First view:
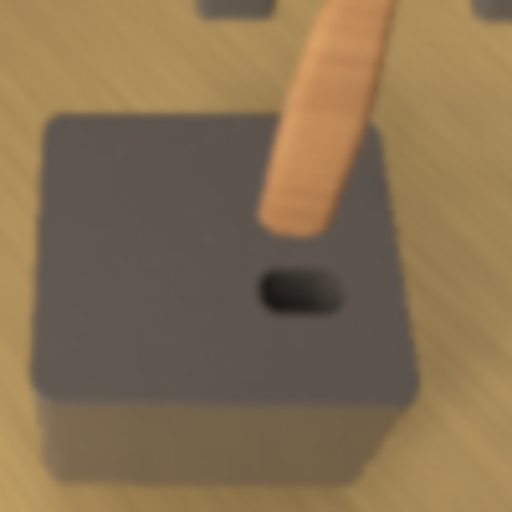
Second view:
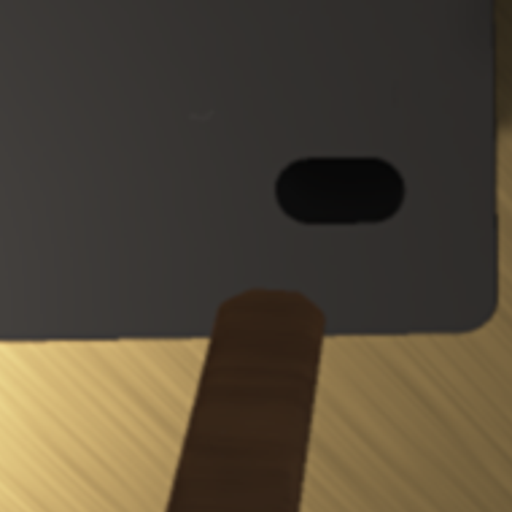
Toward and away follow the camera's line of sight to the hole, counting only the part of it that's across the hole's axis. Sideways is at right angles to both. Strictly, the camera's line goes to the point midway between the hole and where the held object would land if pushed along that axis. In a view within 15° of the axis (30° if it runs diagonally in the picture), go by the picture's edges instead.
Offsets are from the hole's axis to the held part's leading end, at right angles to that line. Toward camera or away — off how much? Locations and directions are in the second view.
1.2 mm away from the camera.

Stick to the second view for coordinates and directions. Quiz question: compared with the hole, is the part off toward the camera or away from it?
Away from it

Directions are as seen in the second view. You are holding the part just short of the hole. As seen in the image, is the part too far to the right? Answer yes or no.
No

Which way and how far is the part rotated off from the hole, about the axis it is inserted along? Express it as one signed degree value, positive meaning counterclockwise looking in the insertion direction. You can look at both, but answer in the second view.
-5.5°

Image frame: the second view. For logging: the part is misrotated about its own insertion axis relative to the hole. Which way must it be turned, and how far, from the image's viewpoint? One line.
counterclockwise 5.5 degrees
